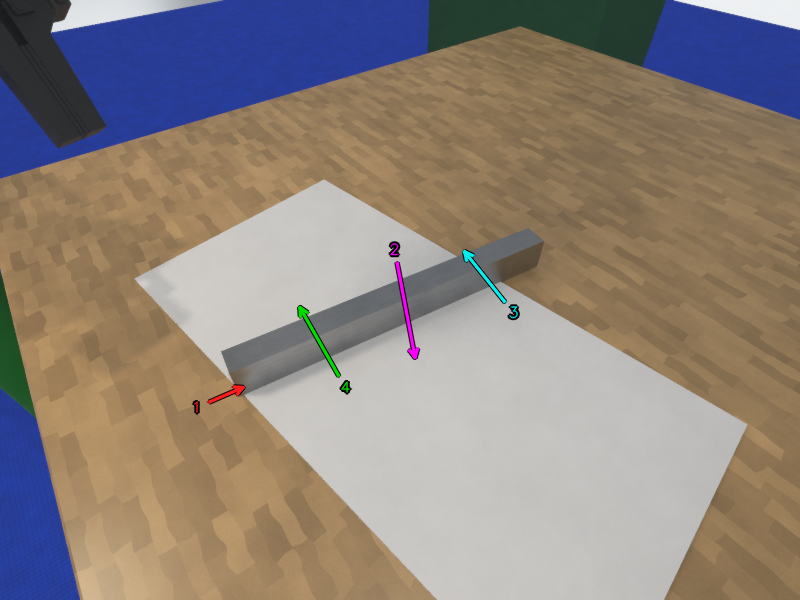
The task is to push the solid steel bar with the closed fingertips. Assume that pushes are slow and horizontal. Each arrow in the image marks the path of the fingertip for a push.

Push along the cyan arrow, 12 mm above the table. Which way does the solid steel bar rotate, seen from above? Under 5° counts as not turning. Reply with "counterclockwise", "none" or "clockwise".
counterclockwise
